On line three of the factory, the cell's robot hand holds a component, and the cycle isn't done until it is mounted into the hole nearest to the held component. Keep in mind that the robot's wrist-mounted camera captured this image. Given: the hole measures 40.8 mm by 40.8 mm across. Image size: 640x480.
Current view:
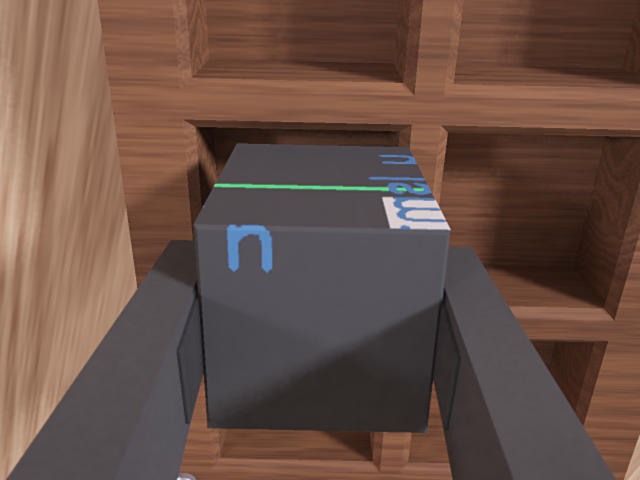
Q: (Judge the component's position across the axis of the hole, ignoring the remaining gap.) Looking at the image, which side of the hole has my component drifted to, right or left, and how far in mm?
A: Right, 5.0 mm
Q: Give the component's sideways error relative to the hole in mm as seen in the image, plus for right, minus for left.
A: +5.0 mm
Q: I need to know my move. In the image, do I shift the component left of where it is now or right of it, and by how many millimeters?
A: Left of it, 5.0 mm
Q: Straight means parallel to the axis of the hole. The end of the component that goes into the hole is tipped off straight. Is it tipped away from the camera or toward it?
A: away
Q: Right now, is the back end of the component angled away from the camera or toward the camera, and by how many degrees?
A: Toward the camera, 4 degrees
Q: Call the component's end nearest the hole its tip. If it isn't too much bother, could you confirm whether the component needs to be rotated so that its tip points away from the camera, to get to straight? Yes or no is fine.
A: No
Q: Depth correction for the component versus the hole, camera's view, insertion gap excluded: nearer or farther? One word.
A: farther
